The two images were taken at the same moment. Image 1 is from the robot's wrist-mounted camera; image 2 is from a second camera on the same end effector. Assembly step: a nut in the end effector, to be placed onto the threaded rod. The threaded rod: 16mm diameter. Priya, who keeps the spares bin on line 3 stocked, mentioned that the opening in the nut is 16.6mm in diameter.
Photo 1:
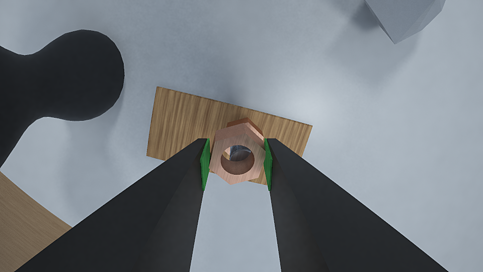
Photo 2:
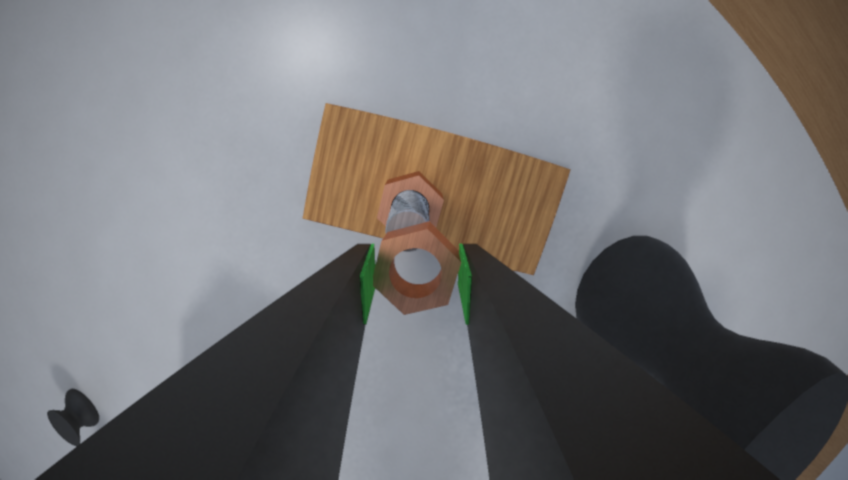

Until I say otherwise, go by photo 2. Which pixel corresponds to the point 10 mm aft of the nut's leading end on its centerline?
(416, 270)

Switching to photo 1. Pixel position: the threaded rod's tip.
(243, 162)

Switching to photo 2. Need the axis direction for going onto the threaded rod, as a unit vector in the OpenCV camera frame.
[0.00, -0.32, 0.95]

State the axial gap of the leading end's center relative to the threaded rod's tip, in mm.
3.0 mm

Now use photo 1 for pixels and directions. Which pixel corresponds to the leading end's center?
(236, 147)

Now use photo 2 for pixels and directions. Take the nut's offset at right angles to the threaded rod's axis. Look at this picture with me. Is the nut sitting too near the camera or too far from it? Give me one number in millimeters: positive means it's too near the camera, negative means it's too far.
-9.7 mm

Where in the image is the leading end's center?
(418, 261)

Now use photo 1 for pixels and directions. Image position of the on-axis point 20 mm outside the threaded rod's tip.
(243, 179)

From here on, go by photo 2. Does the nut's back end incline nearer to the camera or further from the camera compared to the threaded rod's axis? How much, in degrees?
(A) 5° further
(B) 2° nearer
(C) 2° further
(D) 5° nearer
D

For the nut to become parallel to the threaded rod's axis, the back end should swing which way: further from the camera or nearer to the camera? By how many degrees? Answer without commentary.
Further, 5°

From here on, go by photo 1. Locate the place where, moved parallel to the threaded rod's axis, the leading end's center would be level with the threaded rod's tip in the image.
(236, 146)

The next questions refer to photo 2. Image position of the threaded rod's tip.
(407, 231)

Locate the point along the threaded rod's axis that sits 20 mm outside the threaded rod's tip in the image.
(405, 251)

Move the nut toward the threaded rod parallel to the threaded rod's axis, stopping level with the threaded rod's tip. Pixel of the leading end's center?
(418, 258)

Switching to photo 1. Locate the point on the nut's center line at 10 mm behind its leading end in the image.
(237, 156)
